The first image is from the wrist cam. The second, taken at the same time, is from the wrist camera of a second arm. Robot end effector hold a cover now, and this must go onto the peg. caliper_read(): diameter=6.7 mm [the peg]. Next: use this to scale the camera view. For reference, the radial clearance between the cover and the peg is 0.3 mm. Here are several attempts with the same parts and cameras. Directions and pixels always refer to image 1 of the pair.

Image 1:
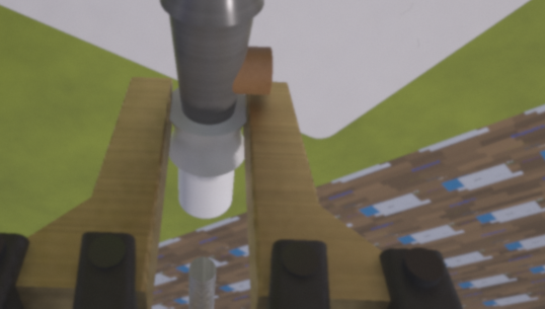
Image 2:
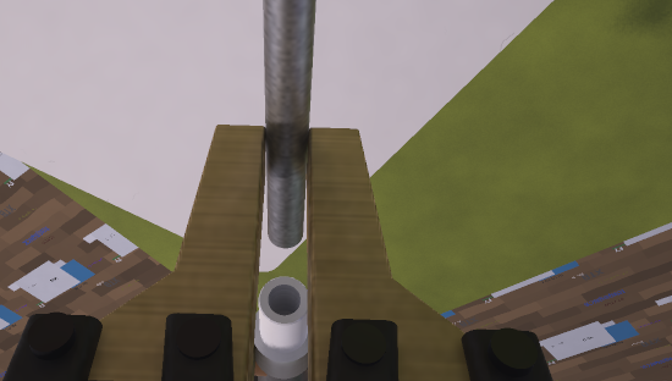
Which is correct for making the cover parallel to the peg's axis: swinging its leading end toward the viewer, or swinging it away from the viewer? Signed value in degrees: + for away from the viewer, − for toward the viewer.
0
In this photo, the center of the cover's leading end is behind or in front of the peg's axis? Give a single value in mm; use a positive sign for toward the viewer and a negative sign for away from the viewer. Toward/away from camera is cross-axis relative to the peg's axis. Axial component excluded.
0.0
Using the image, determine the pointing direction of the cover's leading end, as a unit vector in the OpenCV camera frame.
[-0.02, 0.79, 0.61]

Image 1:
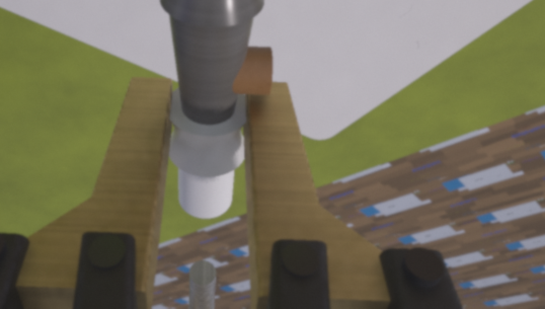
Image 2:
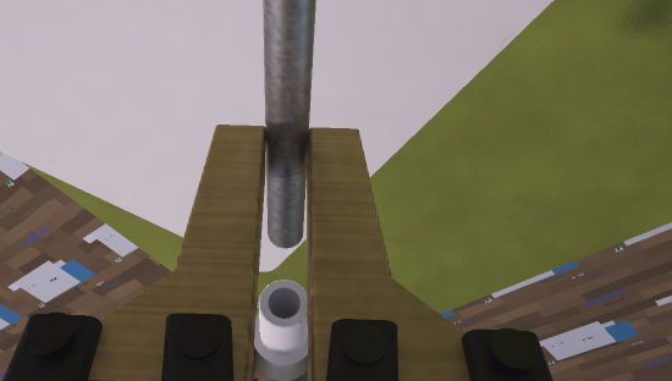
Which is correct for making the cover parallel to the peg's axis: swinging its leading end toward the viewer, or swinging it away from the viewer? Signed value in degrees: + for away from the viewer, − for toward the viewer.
0
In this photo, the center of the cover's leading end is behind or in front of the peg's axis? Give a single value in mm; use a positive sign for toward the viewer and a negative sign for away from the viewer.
0.0
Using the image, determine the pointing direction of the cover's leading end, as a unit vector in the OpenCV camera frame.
[-0.02, 0.79, 0.61]

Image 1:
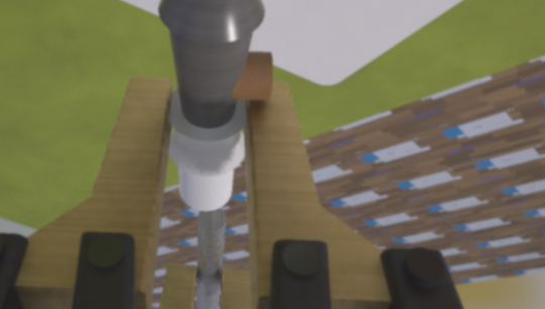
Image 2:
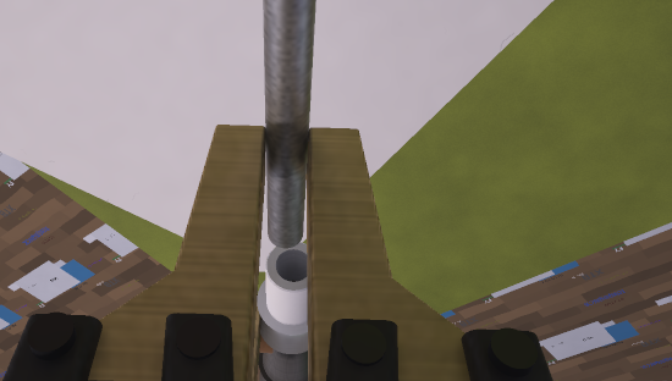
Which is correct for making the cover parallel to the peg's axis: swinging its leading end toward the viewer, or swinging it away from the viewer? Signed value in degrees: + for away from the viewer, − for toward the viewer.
0
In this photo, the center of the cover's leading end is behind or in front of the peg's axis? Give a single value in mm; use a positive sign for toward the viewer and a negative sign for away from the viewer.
0.1
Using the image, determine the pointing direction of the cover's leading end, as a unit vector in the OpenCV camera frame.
[-0.01, 0.73, 0.68]
